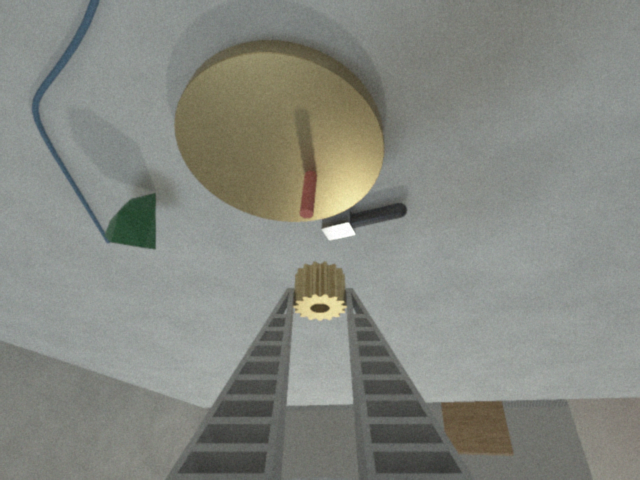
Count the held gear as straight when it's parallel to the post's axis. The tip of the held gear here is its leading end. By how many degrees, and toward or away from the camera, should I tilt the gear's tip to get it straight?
4 degrees, toward the camera.
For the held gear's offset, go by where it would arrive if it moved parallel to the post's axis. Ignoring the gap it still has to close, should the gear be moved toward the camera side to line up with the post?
No
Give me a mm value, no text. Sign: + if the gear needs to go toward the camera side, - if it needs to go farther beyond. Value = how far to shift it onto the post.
-5.9
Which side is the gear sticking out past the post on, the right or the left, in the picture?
right
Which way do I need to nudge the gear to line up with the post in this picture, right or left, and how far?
Left, 10.0 mm
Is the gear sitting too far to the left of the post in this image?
No
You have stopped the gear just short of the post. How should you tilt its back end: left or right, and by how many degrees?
Left, 3°
